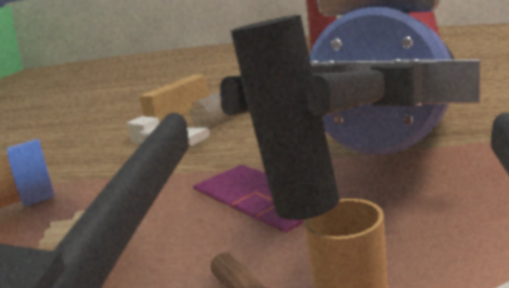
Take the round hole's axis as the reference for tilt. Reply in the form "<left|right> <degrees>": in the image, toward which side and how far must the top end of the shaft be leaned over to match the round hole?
right 5.4

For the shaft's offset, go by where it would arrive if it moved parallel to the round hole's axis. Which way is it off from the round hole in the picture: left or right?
Left

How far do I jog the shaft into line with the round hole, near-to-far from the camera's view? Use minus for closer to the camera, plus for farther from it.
+6 mm

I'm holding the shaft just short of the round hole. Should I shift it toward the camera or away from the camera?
I should shift it away from the camera.

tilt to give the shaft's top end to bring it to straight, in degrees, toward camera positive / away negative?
+2.0°
